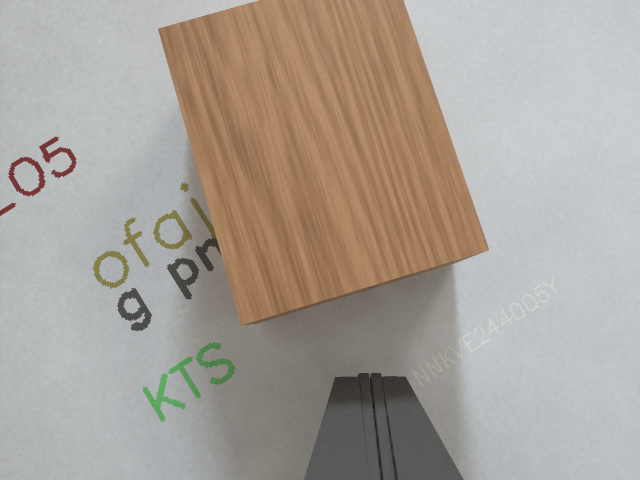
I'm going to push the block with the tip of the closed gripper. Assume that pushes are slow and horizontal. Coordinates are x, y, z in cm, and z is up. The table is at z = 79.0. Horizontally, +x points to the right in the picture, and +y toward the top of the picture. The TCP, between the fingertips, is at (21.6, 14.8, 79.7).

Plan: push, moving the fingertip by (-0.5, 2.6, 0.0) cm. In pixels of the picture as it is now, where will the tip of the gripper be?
(340, 266)

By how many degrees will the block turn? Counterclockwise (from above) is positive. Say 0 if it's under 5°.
0

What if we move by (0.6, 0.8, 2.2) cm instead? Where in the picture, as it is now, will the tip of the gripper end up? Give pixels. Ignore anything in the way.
(412, 366)
